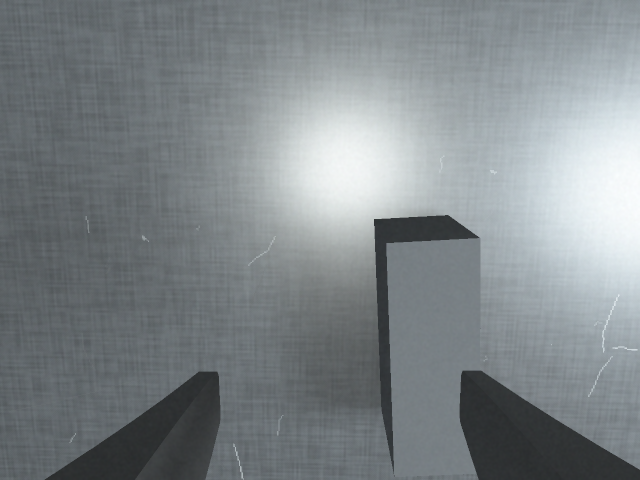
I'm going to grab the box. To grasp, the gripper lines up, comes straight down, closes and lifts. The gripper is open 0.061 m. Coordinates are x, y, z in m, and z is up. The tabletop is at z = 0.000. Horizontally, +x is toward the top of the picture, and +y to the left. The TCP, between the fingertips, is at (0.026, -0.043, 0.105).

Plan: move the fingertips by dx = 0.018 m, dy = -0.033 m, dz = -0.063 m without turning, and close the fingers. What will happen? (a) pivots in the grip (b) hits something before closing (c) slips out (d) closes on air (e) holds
e

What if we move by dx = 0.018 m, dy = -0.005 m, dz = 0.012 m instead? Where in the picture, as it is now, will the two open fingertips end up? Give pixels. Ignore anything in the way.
(229, 346) and (500, 345)

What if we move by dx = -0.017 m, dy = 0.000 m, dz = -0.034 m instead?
(242, 391) and (432, 391)
